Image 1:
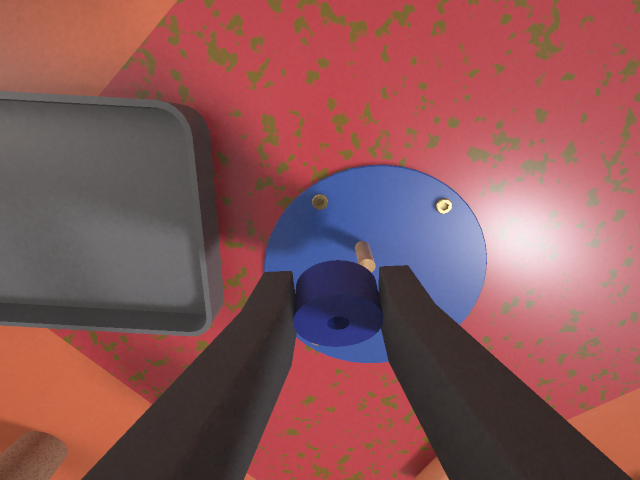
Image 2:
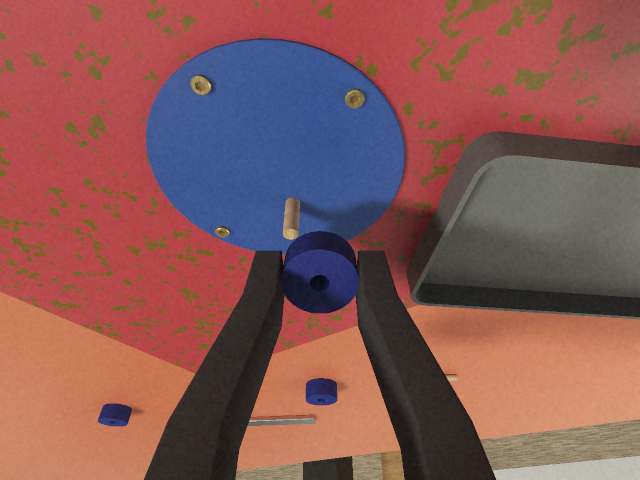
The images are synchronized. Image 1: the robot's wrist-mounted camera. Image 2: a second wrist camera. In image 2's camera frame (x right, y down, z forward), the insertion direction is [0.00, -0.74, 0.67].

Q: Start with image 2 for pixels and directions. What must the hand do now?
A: Tilt the grasped collar's back end 2 deg to the right and 19 deg further from the camera, pivoting on its leading end. Move the grasped collar 13 mm to the left and 1 mm further from the camera. Then guide it straight on.
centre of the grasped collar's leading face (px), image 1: x=336, y=288
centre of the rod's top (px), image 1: x=367, y=266
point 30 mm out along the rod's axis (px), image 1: x=378, y=311
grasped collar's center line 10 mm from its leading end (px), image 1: x=337, y=312
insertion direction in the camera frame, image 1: [0.02, -0.35, 0.94]
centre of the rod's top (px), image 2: x=290, y=234
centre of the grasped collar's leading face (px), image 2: x=320, y=262
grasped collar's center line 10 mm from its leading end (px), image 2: x=319, y=276
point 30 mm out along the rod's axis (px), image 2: x=286, y=293
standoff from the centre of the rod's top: 15 mm
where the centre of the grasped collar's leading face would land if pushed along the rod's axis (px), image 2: x=320, y=233
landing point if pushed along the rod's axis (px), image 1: x=335, y=268
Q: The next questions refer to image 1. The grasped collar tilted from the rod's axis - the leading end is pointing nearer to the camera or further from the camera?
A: nearer
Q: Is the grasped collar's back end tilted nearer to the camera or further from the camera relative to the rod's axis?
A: further
